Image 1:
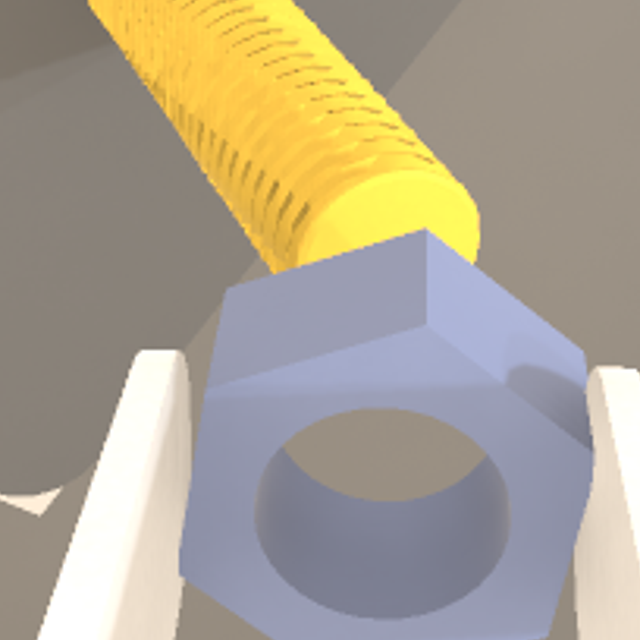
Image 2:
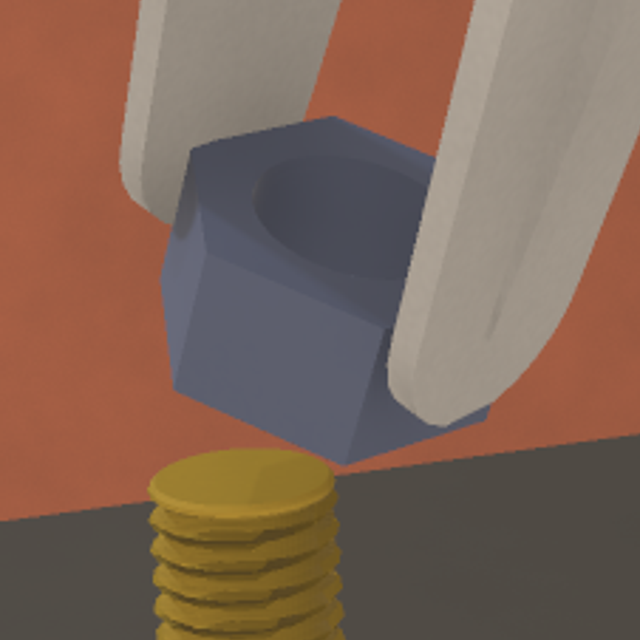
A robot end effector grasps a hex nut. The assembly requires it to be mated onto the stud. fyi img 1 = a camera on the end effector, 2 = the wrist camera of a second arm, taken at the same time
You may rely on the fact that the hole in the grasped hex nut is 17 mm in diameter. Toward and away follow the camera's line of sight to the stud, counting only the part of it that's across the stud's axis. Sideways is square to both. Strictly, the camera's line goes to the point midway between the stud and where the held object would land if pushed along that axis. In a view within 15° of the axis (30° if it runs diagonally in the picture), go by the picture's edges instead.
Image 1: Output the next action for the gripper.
Tilt the hex nut's back end 18.4° right and 18.0° to the far side, pivoting on its leading end. Move the hex nut 7 mm right and 2 mm to the near side. Then guide it straight on.
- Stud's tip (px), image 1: (391, 262)
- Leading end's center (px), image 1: (385, 405)
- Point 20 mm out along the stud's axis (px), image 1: (511, 413)
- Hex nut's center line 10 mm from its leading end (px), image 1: (383, 485)
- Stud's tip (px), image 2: (241, 476)
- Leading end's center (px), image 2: (319, 351)
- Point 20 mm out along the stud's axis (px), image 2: (228, 240)
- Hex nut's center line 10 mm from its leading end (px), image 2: (347, 252)
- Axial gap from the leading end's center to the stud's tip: 10 mm
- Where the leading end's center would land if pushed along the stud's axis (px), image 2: (325, 469)
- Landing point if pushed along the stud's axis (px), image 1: (332, 329)
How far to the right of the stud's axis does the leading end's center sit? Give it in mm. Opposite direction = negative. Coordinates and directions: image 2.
7
